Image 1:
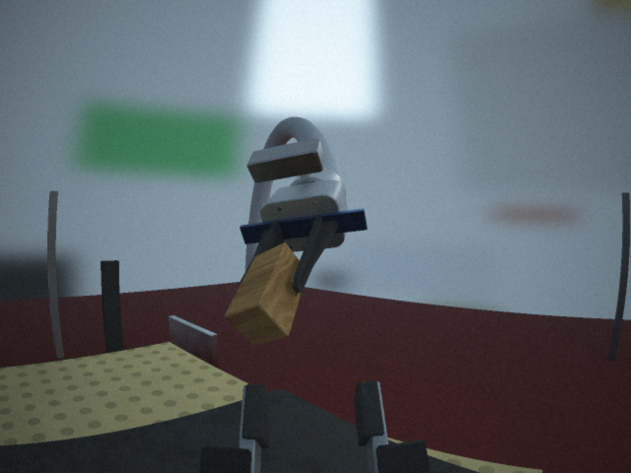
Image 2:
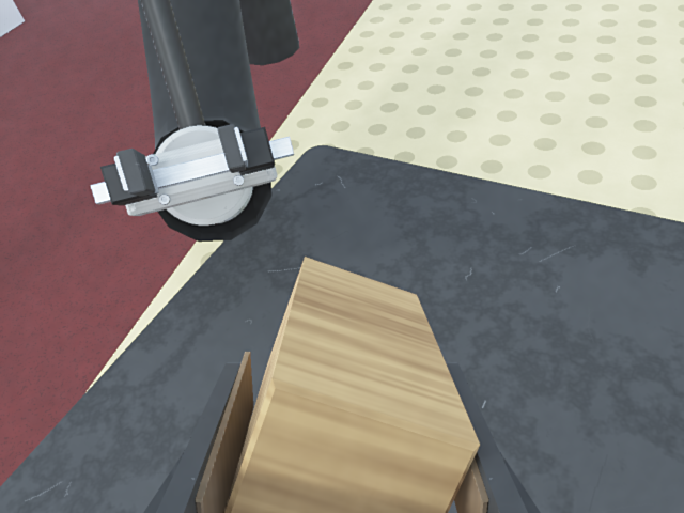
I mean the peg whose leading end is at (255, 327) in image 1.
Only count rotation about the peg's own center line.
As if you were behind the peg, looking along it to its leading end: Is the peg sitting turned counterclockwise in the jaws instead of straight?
No
